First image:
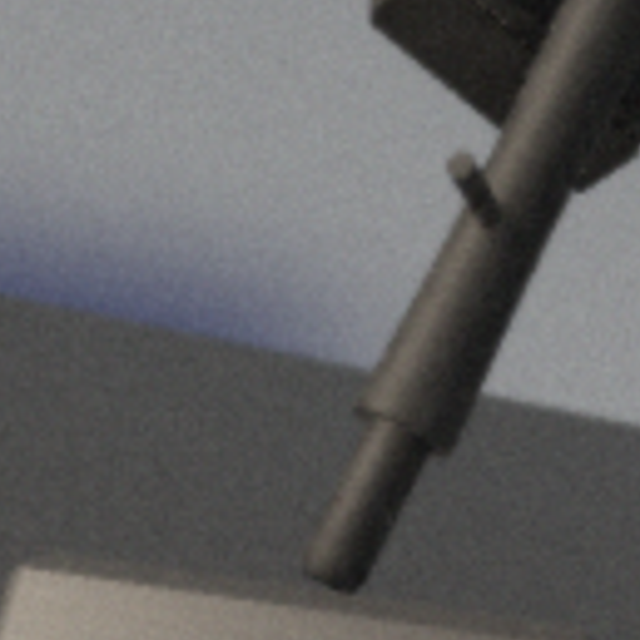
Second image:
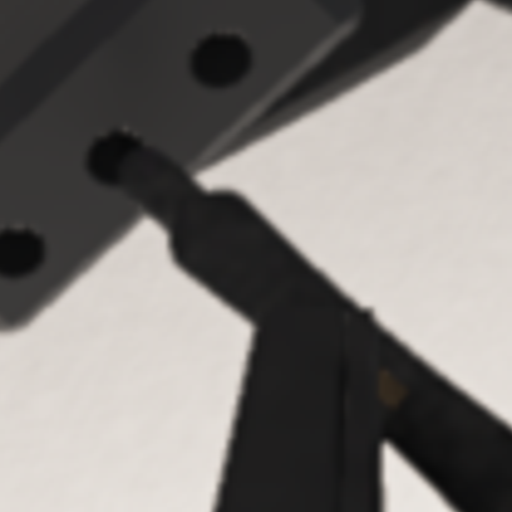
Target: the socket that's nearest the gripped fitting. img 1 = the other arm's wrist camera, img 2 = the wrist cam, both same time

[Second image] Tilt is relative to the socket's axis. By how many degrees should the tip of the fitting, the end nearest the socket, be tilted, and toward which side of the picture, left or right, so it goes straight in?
18° to the right
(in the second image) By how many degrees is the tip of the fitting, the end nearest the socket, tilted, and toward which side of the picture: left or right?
18° to the left
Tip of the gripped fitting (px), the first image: [326, 583]
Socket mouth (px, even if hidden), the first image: [304, 616]
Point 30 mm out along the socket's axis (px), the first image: [424, 194]
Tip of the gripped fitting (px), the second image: [138, 169]
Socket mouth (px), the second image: [116, 158]
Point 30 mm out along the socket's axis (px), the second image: [204, 401]
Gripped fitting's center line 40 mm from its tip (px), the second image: [456, 446]
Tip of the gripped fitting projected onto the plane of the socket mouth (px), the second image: [133, 154]
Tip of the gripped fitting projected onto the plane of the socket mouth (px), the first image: [317, 614]
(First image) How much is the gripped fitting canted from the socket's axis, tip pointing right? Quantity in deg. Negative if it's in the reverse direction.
-11
